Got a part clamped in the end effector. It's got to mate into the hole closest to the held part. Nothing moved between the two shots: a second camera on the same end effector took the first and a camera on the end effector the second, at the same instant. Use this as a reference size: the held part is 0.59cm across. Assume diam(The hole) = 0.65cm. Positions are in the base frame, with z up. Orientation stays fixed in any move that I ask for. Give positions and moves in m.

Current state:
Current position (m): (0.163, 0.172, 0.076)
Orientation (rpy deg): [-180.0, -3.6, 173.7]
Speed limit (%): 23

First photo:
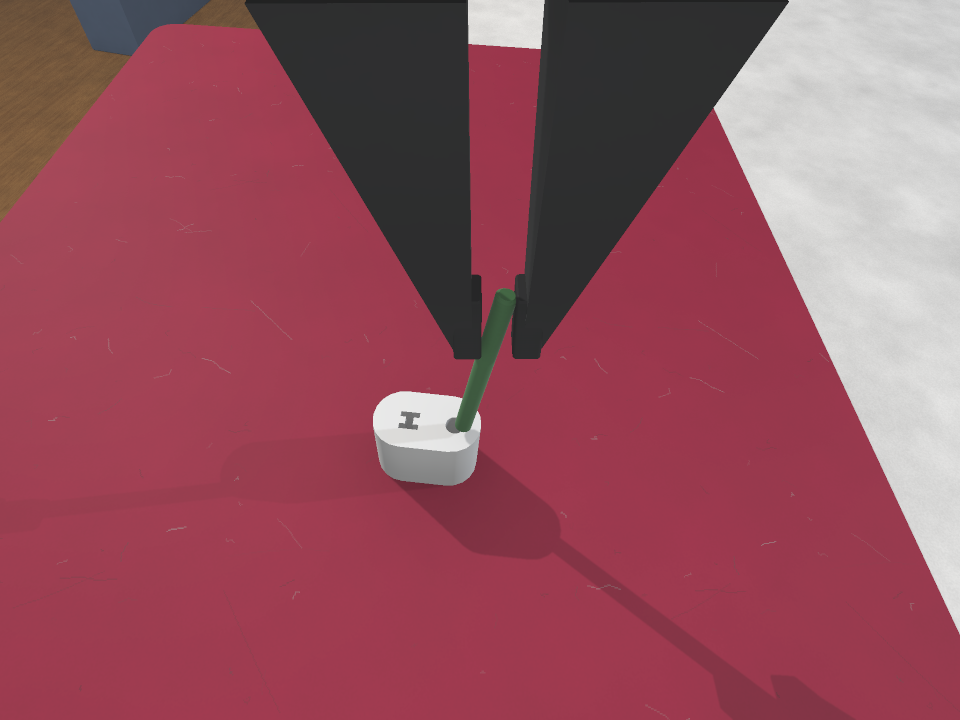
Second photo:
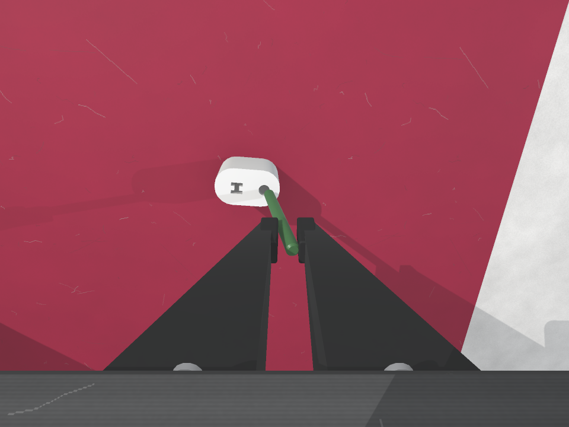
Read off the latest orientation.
[-180.0, -3.6, 173.7]
